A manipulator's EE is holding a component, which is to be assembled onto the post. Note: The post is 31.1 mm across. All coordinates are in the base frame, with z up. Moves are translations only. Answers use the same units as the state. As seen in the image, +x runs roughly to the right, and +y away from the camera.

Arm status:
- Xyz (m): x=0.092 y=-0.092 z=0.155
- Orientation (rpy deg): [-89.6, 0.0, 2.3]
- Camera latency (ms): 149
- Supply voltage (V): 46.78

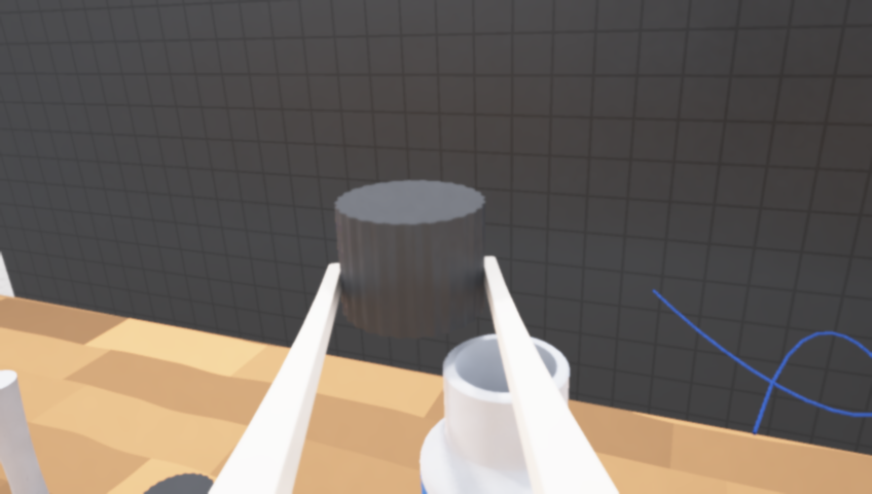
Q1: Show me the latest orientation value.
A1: [-89.6, 0.0, 2.3]
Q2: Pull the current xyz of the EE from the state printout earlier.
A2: x=0.092 y=-0.092 z=0.155
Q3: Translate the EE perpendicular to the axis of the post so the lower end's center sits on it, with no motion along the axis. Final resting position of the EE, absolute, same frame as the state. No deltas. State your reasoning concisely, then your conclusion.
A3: Now at x=0.092 y=-0.092 z=0.155
Move by x=0.023 y=-0.017 z=0.000
x: 0.092 + 0.023 = 0.115
y: -0.092 - 0.017 = -0.109
z: 0.155 + 0.000 = 0.155
Answer: x=0.115 y=-0.109 z=0.155
